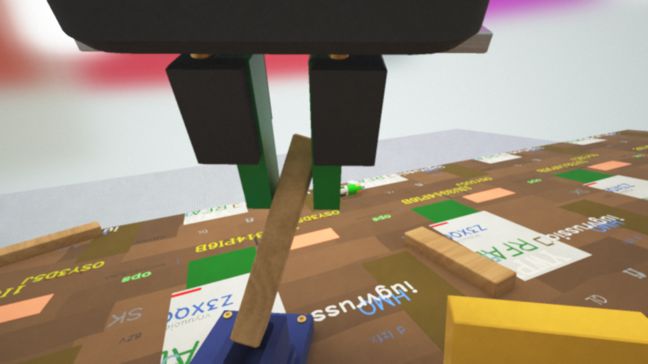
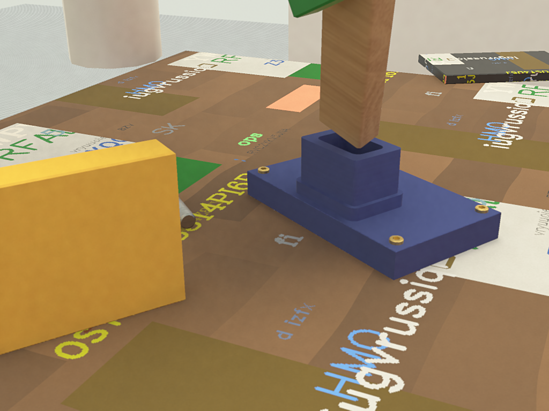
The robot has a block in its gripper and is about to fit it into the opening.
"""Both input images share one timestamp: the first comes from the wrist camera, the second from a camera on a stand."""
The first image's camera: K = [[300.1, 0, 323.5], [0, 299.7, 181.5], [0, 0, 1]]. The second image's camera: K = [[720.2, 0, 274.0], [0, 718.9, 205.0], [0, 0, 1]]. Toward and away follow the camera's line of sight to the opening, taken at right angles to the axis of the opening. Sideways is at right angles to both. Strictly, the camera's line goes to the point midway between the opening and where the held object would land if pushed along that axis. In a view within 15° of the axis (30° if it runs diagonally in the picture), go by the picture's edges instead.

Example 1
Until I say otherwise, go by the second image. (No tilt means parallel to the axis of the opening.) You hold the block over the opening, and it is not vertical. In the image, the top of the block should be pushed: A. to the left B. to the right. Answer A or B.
A
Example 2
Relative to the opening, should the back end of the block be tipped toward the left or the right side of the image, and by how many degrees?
Toward the left side, 1.6 degrees
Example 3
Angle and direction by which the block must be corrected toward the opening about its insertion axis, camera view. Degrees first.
7.4° clockwise
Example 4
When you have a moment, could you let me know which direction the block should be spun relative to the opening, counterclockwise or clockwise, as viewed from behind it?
Clockwise
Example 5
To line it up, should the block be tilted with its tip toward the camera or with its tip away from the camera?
Tilt it 28.9° with its tip toward the camera.
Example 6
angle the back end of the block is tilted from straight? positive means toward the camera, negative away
+28.9°
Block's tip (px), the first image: (249, 332)
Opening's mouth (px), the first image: (250, 343)
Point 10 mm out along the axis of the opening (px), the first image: (247, 325)
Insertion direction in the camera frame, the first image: [0.07, 0.95, 0.30]
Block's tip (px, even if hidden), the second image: (348, 127)
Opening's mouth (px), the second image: (350, 142)
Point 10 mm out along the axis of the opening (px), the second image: (350, 118)
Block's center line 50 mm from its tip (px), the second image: (356, 29)
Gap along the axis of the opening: 6 mm
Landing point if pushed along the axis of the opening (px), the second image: (347, 142)
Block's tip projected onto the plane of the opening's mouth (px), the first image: (251, 343)
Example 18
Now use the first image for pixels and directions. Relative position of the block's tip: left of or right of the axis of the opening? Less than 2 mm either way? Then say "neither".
neither
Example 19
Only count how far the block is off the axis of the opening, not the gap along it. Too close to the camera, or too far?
Too close.
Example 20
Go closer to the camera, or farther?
Farther.
